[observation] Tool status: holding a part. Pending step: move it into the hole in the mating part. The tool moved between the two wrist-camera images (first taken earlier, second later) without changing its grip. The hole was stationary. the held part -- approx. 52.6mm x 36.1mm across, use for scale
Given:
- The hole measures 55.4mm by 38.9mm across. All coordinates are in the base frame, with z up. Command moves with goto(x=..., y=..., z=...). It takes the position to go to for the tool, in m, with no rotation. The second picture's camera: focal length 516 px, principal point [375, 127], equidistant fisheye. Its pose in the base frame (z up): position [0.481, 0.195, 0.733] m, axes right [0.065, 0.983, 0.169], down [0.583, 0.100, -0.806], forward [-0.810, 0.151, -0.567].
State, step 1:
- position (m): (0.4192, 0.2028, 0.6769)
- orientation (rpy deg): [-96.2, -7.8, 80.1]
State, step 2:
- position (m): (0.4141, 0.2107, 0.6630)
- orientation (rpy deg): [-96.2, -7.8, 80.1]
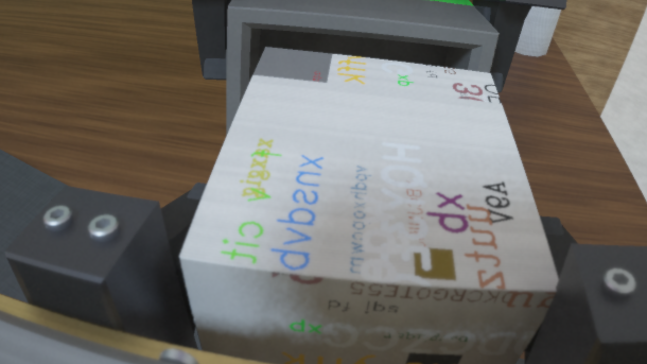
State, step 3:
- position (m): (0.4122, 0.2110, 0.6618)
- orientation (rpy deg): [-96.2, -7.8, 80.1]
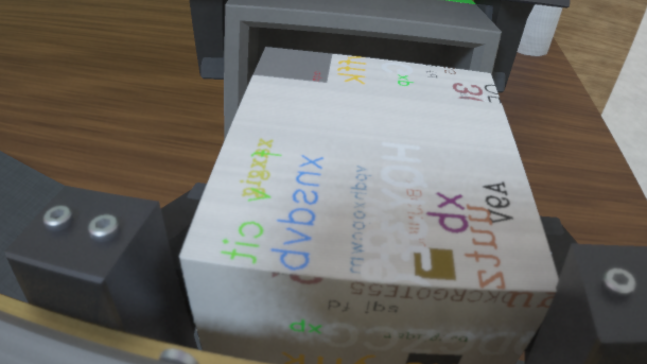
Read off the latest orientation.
[-96.2, -7.8, 80.1]
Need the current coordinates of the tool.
(0.4122, 0.2110, 0.6618)
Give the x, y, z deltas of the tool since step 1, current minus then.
(-0.0070, 0.0082, -0.0151)
